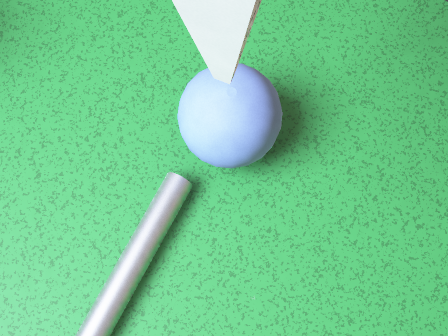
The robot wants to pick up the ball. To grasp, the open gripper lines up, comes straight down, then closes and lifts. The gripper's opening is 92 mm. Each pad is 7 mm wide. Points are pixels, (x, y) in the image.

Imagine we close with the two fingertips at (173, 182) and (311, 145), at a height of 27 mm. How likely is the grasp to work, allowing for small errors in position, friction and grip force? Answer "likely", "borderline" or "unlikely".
unlikely
